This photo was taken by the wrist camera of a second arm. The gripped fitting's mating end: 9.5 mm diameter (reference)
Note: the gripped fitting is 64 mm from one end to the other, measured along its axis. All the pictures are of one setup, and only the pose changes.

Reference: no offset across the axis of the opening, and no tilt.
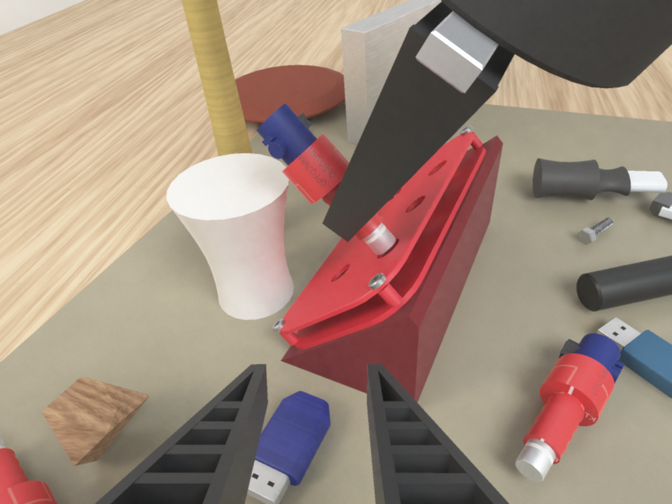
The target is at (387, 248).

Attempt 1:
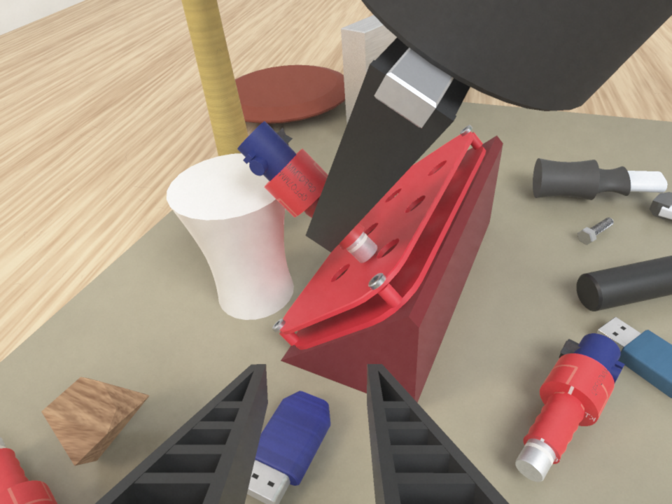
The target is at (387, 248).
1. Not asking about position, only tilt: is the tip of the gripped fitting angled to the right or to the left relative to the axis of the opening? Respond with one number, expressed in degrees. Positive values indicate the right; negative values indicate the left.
2
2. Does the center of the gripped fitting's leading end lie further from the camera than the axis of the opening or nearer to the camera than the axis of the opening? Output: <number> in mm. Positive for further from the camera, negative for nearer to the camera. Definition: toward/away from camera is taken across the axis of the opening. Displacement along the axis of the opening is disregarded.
5.9
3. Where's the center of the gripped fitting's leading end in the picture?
(368, 254)

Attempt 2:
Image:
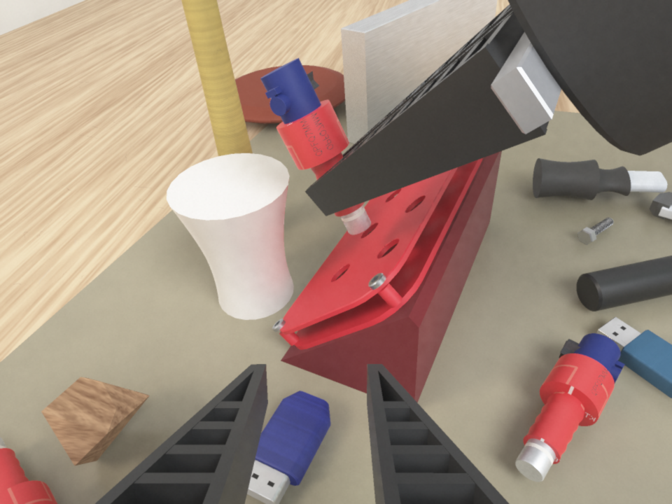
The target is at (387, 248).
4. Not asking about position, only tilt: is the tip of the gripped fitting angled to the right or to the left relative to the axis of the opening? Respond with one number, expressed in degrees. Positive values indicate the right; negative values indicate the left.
-14
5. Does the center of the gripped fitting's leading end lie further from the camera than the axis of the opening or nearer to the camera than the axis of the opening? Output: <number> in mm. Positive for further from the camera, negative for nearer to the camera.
2.6
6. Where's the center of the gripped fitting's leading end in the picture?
(360, 228)

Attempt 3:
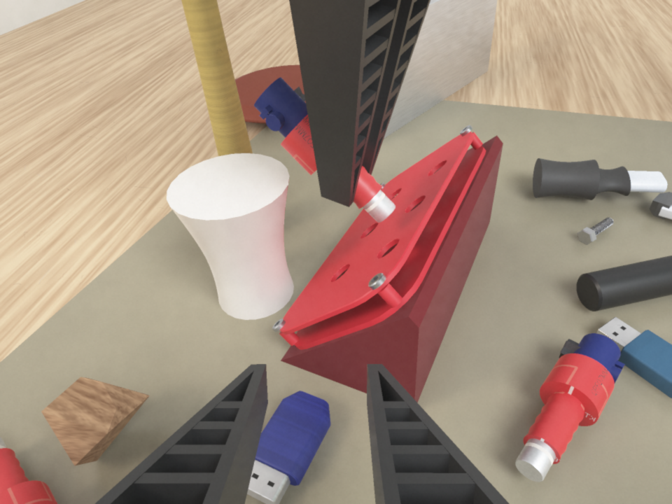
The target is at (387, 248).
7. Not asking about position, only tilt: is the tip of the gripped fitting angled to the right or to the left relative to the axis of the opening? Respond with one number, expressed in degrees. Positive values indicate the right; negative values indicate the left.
3
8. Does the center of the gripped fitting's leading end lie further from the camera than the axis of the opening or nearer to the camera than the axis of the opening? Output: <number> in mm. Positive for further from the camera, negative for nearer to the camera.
6.0
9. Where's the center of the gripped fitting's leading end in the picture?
(386, 214)

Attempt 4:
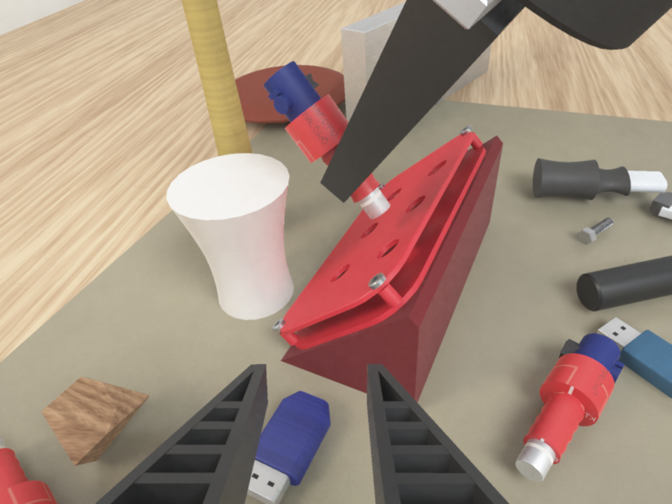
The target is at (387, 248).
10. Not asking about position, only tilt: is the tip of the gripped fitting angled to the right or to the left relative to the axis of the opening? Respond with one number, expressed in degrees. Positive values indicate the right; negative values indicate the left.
-5
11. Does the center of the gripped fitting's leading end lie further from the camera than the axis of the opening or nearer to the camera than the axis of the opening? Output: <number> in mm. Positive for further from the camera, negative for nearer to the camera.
7.7
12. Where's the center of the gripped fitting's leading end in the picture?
(380, 212)

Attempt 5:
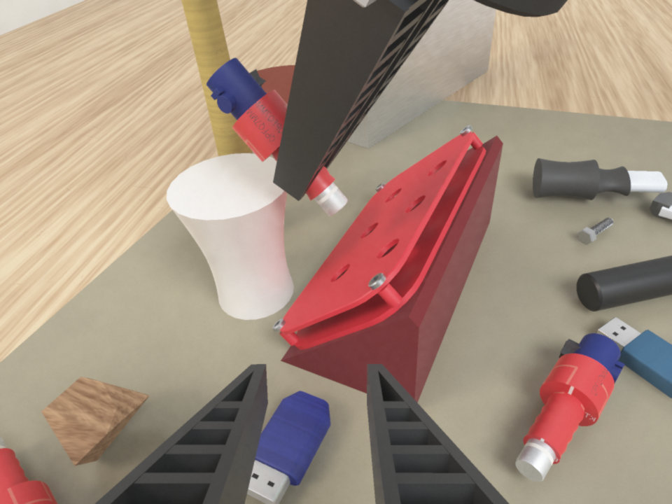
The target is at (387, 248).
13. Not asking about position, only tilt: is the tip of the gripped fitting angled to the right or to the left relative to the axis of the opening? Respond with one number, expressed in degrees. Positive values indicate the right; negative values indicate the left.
-1
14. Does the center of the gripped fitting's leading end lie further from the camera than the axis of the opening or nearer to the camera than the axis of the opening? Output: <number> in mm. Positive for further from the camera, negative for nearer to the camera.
3.8
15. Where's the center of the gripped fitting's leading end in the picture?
(338, 208)

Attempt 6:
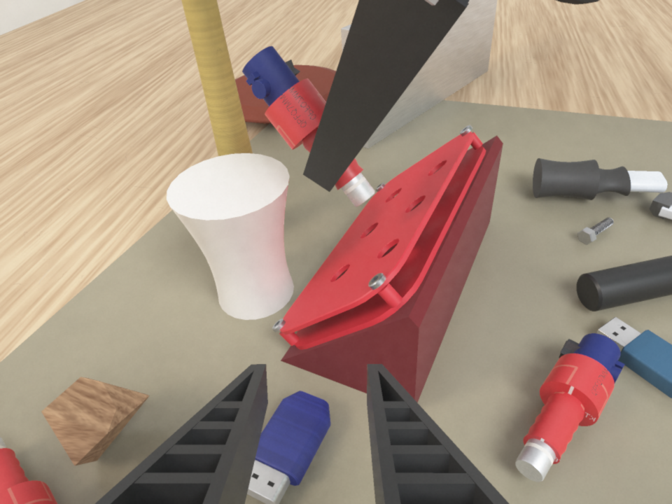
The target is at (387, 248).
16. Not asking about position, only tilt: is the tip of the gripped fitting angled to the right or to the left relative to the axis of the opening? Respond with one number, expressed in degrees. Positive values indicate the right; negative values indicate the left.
-4
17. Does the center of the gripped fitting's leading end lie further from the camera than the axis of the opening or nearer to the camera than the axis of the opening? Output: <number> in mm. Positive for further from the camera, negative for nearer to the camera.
3.4
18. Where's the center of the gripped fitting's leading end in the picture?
(365, 199)

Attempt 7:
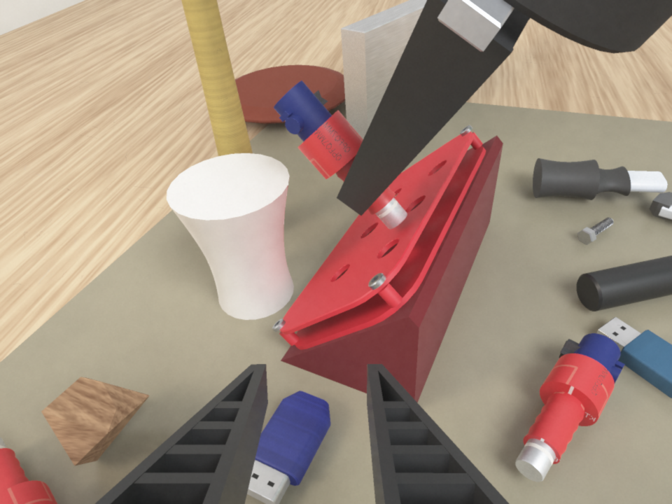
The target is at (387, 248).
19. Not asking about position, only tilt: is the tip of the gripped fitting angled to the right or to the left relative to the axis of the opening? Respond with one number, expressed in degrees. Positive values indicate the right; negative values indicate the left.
0
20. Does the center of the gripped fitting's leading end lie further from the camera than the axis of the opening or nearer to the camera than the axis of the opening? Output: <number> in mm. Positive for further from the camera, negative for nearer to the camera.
8.0
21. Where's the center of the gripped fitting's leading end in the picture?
(398, 221)
